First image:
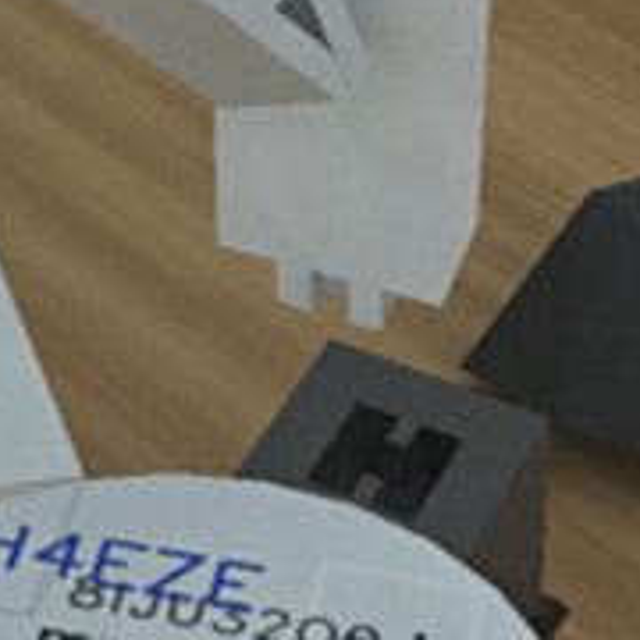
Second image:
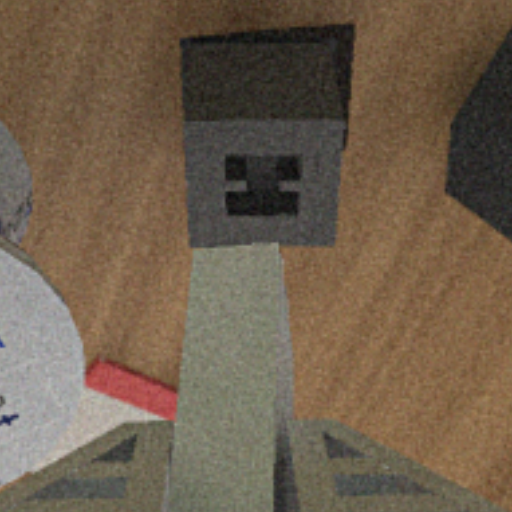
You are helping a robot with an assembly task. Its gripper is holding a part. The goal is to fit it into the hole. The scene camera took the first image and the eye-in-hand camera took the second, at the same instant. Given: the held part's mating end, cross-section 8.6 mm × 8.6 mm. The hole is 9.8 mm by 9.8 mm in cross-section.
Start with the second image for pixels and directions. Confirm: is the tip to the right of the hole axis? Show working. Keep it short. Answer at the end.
Tip at (248, 274), hole at (263, 186)
Gap along the axis ≈ 21.5 mm
Pushed straight in, it lands at (244, 173)
Its miss has a component of 18.3 px to the left
Scale that way ≈ 7.48 px/mm
Offset = 18.3 / 7.48 = 2.4 mm
Answer: no

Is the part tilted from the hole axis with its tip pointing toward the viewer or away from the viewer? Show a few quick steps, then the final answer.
If it were straight, the part would be seen about 39° from end-on
It's seen about 42° from end-on
Its rear end leans 42 - 39 = 3° away from the viewer, so its tip points toward the viewer
Answer: toward

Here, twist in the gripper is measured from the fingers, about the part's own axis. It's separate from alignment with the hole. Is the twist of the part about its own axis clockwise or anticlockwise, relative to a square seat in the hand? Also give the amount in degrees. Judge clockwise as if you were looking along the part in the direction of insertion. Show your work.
Across its tip, its midline runs from (215, 276) to (280, 272)
Square in the fingers, that would run from (215, 273) to (280, 275)
So it's rolled about 8° anticlockwise
Answer: 8 degrees anticlockwise

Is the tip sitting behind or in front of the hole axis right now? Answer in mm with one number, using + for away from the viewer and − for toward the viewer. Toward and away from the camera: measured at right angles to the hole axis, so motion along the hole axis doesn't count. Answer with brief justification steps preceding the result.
The second image: tip at (248, 274), hole at (263, 186)
The first image: tip at (347, 282), hole at (385, 458)
Let g be the gap along the axis, d the offset away from the second image's camera, and s the offset to the right in the second image
s ≈ -2.5 mm
In the second image it looks 10.2 mm out along the axis: 0.56 g + 0.83 d + 0.01 s = 10.2
In the first image it looks 13.5 mm out along the axis: 0.68 g - 0.29 d + 0.68 s = 13.5
Solving: g = 21.4 mm, d = -2.1 mm
Answer: -2.1

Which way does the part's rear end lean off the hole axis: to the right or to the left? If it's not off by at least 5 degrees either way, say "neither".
neither

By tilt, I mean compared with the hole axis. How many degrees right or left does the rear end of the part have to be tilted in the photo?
3° right.
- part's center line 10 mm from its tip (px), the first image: (348, 194)
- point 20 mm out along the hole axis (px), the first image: (385, 284)
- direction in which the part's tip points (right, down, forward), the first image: [0.02, 0.77, 0.63]
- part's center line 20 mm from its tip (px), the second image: (241, 403)
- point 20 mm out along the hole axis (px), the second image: (269, 279)
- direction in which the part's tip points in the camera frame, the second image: [0.05, -0.81, 0.59]
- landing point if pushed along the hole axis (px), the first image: (348, 471)

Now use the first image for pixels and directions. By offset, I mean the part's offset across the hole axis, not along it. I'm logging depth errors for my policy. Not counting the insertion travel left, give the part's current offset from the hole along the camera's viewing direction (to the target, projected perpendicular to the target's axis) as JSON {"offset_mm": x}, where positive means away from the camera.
{"offset_mm": -1.4}
